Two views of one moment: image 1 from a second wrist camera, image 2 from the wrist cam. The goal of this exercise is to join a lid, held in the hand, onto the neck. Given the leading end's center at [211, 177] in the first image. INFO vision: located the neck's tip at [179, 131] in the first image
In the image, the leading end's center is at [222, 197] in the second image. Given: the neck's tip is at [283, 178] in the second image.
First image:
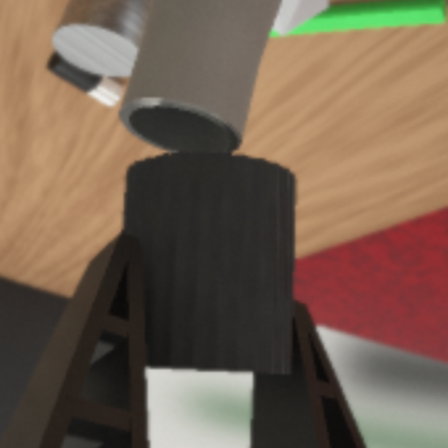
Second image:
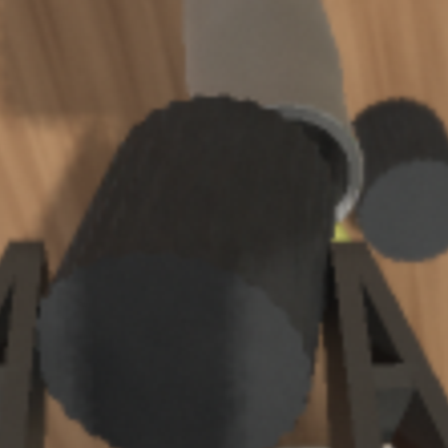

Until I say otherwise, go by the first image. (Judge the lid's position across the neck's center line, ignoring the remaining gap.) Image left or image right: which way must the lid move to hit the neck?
Image left
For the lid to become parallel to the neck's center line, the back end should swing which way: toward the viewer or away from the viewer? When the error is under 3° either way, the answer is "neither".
toward
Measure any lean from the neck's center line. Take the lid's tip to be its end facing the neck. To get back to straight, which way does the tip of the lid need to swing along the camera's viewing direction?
Away from the camera
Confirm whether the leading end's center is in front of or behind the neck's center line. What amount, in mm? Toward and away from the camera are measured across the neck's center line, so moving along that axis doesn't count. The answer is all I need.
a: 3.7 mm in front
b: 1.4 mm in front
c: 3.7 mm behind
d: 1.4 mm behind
c
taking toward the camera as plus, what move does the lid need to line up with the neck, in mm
+3.7 mm
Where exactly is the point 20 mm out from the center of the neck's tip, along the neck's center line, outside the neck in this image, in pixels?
[147, 249]
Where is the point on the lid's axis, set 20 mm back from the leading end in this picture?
[205, 300]
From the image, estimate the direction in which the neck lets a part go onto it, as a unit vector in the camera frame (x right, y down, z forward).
[0.23, -0.93, 0.29]
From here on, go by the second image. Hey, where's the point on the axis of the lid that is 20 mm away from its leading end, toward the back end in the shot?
[190, 299]
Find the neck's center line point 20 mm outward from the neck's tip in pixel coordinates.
[299, 272]
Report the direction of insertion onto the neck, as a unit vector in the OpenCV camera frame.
[0.00, -0.49, 0.87]
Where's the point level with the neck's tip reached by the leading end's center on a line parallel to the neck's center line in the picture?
[220, 177]
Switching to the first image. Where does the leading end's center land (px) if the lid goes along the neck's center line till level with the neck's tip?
[217, 150]
